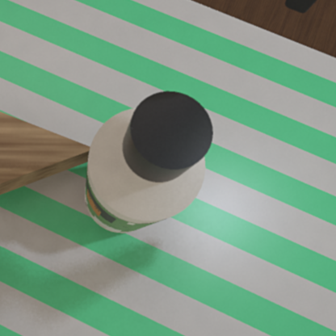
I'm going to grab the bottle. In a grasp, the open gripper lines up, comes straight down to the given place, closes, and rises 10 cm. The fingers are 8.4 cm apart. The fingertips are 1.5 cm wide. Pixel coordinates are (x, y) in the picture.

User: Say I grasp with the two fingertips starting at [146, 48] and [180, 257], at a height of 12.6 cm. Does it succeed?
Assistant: Yes
